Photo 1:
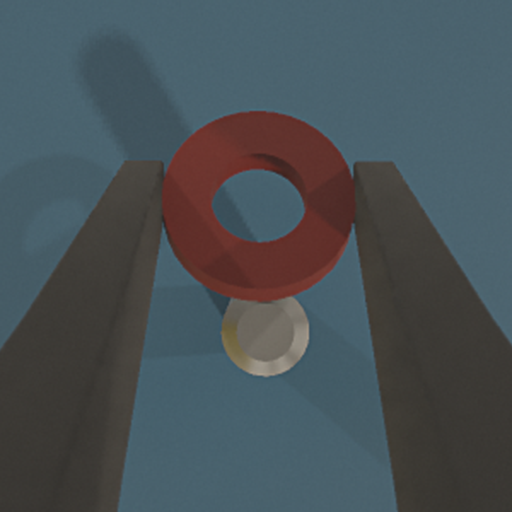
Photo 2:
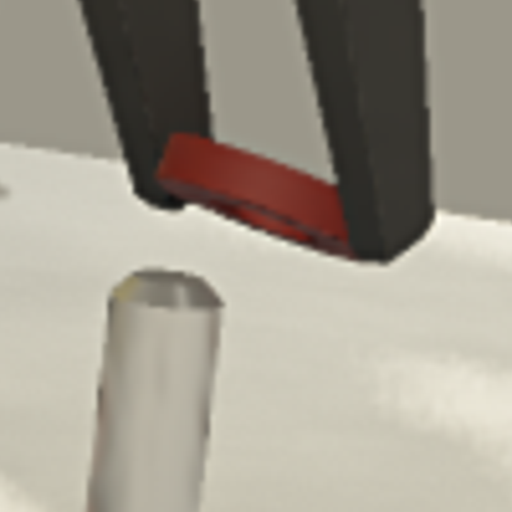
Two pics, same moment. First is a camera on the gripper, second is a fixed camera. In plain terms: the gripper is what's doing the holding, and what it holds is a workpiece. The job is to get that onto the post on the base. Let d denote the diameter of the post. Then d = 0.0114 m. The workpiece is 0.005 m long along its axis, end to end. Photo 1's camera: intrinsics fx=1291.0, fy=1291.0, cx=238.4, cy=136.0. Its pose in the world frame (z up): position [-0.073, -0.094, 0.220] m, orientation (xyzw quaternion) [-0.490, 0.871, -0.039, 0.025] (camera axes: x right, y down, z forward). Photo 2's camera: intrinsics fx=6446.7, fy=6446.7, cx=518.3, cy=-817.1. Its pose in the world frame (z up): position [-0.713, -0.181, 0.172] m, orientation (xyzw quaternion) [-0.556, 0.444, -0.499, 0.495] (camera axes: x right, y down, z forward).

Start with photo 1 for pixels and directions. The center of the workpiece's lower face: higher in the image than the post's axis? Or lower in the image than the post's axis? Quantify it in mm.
Higher, 15.2 mm

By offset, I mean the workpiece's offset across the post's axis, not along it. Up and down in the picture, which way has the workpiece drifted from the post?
Up

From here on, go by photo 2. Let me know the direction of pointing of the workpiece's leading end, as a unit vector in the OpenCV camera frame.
[-0.34, 0.90, -0.26]

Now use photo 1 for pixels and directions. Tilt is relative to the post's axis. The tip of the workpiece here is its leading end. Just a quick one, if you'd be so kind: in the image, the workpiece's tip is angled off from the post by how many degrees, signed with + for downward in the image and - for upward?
+21.0°

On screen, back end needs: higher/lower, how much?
Lower, 21.0°

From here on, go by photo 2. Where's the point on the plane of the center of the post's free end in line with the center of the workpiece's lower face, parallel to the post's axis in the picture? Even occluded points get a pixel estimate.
x=259, y=264

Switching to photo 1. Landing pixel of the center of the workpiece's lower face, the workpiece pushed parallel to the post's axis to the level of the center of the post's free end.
x=257, y=213

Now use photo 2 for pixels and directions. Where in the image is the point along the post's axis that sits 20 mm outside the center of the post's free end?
x=192, y=76

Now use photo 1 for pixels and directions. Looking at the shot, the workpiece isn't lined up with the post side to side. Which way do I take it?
Right

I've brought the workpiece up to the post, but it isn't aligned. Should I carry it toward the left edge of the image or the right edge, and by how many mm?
The right edge, 1.0 mm

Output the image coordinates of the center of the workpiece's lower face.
x=257, y=212

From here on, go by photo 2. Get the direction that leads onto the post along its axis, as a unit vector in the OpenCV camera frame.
[-0.12, 0.99, 0.01]

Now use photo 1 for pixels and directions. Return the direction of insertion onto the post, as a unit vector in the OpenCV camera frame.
[0.01, 0.09, 1.00]

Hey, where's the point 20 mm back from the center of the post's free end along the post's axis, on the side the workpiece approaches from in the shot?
x=268, y=342

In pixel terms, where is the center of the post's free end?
x=265, y=332

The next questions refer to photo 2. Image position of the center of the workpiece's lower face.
x=264, y=221

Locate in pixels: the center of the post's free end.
x=169, y=277

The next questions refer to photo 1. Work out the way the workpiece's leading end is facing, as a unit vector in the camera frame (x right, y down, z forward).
[-0.02, 0.44, 0.90]

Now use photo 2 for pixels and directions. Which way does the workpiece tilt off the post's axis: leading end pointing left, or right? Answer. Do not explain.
Left

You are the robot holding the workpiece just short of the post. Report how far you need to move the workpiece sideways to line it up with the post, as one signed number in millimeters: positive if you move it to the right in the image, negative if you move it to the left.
-8.8 mm

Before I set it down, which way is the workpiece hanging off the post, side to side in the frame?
Right
